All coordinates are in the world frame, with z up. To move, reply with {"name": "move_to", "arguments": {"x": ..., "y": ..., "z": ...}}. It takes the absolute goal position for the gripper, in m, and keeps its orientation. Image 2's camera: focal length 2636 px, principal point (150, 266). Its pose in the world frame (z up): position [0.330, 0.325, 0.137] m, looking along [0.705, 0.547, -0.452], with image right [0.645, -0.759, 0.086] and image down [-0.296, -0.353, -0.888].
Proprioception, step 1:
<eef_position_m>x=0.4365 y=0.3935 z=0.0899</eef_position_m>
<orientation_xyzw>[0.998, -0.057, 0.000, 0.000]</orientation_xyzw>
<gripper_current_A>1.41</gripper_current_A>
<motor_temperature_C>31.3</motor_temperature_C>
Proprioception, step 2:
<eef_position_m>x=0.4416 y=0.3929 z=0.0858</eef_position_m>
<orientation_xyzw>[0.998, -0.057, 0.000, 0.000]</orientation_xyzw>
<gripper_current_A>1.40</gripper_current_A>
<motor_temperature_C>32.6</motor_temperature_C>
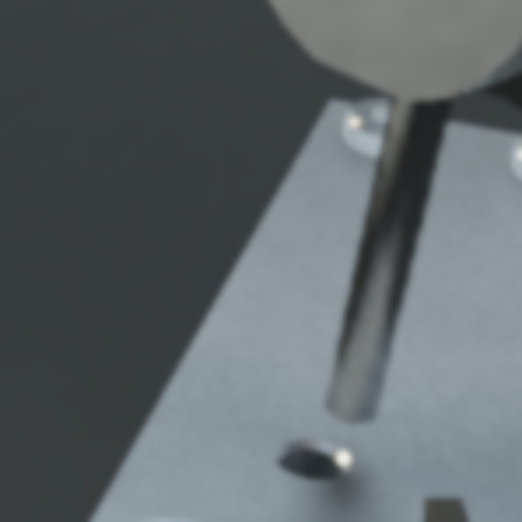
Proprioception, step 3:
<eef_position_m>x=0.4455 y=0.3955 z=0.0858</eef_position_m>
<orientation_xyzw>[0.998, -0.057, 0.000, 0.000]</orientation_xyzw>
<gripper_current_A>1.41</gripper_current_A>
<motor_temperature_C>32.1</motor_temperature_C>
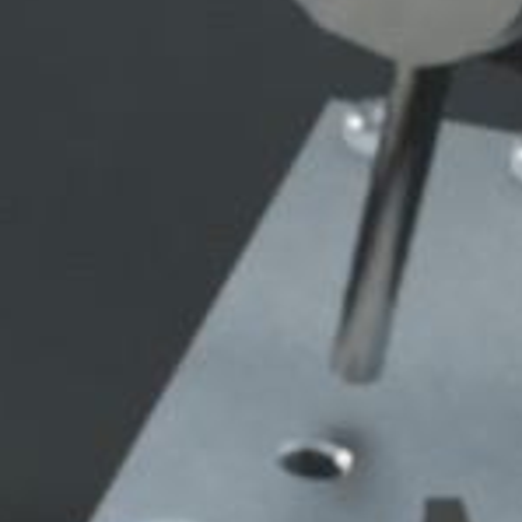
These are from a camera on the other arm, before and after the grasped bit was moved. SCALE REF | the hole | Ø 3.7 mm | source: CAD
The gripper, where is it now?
x=0.4455 y=0.3955 z=0.0858
